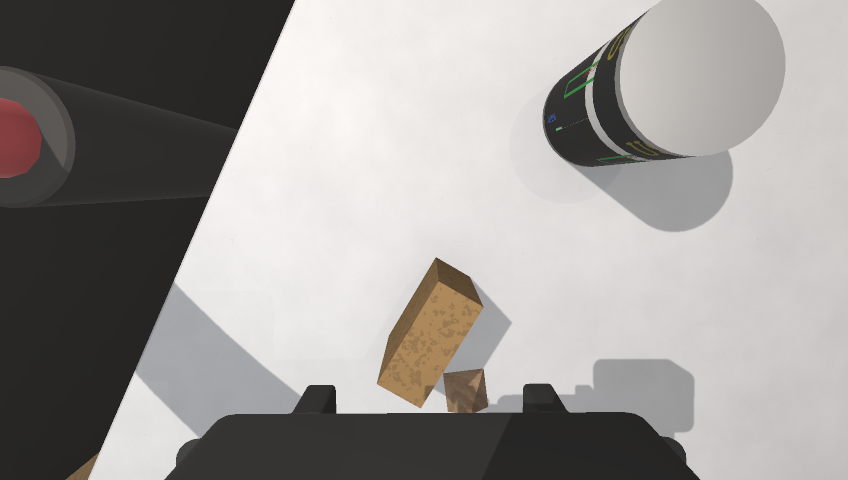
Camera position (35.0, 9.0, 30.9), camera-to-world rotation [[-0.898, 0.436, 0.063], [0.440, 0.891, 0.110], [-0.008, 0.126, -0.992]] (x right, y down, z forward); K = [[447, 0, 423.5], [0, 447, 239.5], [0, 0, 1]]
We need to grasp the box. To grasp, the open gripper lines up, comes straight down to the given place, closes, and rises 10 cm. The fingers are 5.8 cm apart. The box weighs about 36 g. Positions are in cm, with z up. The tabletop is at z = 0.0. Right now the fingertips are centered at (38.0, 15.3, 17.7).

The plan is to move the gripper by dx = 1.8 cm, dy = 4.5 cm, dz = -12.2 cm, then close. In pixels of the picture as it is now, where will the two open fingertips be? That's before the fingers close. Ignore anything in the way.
(386, 383) and (483, 383)

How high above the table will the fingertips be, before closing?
5.5 cm

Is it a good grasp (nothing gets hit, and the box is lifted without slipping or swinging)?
No

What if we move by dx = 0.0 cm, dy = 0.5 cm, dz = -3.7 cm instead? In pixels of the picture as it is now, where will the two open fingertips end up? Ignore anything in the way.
(361, 373) and (508, 372)

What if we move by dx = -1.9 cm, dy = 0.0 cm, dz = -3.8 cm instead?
(398, 340) and (545, 340)

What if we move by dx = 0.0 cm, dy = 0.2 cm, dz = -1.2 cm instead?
(347, 397) and (518, 396)
